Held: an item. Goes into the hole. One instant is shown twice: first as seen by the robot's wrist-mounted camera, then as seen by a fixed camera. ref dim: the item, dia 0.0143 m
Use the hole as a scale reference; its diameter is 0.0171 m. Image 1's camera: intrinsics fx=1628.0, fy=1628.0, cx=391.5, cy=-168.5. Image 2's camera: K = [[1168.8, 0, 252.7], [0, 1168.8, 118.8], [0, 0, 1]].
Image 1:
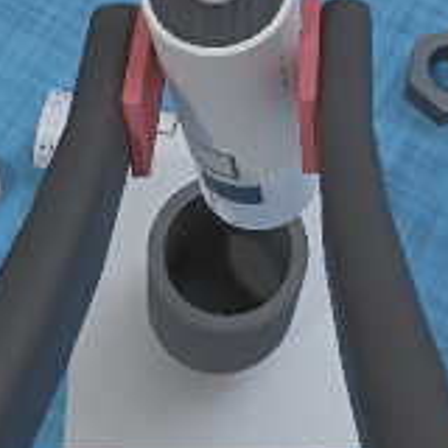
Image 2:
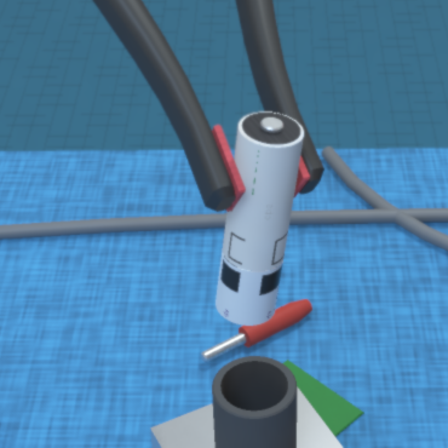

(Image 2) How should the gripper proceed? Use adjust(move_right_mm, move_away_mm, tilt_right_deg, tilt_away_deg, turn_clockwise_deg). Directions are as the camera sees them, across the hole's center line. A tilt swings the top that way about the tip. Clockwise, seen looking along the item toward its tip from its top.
adjust(1.8, 2.4, -8, -2, 0)
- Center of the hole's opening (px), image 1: (228, 250)
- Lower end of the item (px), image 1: (260, 171)
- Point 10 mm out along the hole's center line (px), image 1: (231, 228)
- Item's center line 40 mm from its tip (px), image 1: (228, 28)
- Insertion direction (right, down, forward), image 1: [-0.13, 0.50, 0.86]
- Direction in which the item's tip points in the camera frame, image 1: [0.01, 0.52, 0.85]
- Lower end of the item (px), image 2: (245, 306)
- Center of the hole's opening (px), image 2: (254, 385)
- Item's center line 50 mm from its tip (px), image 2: (271, 127)
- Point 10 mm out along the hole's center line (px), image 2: (253, 356)
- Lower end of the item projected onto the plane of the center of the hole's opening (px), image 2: (247, 392)
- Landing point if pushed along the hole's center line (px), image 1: (248, 240)
